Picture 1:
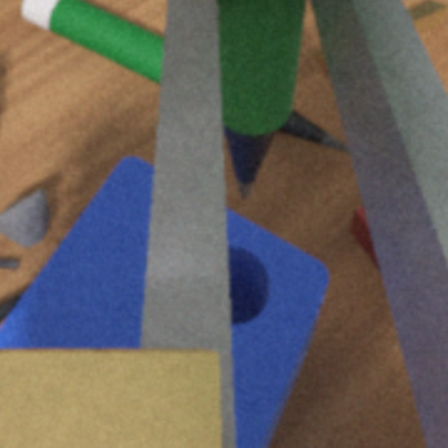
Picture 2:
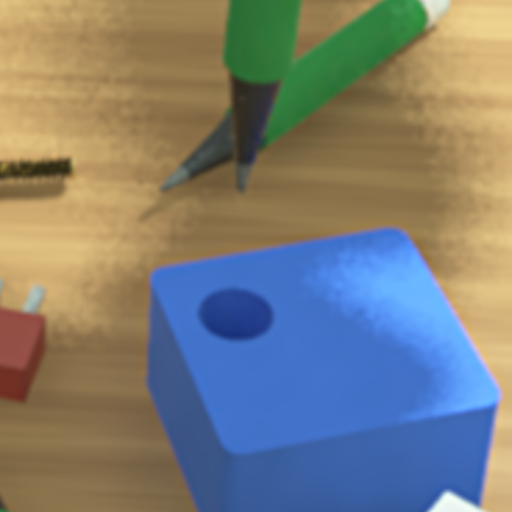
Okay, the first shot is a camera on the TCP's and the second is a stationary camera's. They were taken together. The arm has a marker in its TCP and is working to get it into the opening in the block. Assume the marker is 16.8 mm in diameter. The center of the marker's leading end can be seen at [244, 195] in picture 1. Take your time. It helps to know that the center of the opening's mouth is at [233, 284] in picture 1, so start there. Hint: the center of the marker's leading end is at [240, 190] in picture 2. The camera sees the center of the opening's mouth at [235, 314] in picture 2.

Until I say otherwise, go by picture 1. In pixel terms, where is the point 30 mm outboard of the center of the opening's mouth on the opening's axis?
[241, 227]
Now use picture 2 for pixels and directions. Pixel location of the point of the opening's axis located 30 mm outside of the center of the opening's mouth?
[242, 224]
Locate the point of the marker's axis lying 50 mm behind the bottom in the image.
[262, 25]
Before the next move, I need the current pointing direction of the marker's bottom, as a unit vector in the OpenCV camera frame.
[-0.06, 0.83, 0.56]
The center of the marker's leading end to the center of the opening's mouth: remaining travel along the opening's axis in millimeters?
41.8 mm
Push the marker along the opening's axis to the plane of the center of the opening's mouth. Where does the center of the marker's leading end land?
[231, 317]
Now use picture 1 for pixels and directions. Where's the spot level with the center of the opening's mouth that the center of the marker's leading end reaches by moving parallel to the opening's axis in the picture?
[233, 278]
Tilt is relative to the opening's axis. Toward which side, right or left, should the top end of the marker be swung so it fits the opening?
right
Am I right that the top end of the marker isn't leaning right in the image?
Yes
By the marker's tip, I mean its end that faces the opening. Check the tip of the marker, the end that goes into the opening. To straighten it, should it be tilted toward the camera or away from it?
Toward the camera
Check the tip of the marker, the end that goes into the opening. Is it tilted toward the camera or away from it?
Away from it
